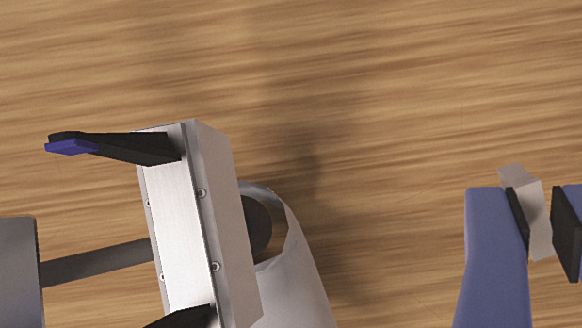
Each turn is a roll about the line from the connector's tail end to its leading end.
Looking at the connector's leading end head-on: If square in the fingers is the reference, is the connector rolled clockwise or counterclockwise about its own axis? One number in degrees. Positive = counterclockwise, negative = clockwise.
-15

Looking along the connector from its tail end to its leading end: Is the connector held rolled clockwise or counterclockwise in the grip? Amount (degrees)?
Counterclockwise, 15°

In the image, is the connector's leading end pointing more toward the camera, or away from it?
Away

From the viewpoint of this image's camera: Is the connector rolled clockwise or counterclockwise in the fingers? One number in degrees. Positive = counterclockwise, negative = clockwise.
+15

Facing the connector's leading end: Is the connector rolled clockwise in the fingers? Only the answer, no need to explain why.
Yes
